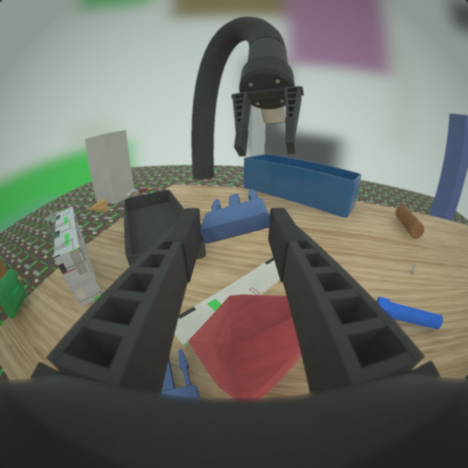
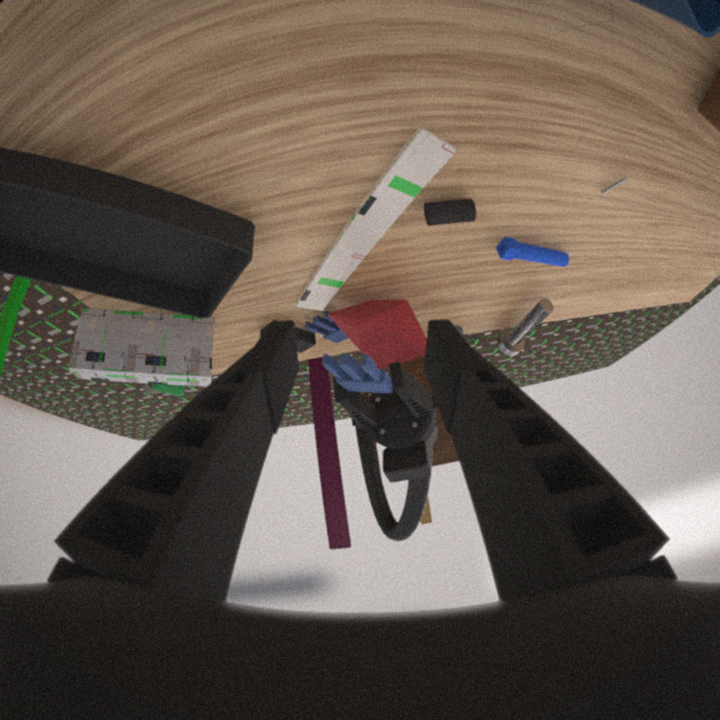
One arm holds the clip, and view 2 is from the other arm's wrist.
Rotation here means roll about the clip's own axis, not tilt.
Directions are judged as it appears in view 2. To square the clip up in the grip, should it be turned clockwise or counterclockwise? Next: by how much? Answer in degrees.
16° counterclockwise
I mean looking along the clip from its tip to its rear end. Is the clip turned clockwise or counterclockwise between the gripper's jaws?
Clockwise
